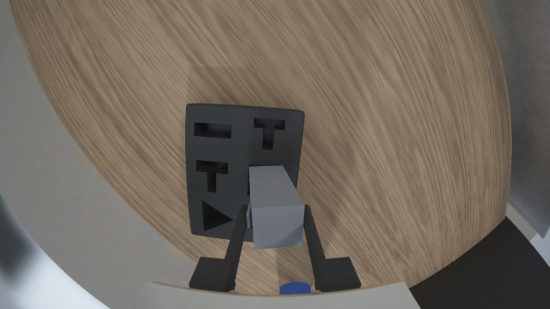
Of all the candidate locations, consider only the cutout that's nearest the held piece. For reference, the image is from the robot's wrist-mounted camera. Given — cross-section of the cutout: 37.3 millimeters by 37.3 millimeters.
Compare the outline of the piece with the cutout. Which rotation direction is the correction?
Clockwise
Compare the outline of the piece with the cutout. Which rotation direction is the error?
Counterclockwise
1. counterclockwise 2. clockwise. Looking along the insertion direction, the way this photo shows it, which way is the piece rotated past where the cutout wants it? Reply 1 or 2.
1
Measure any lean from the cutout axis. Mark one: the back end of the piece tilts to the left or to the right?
right
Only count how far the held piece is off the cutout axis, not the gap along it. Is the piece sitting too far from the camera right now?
No
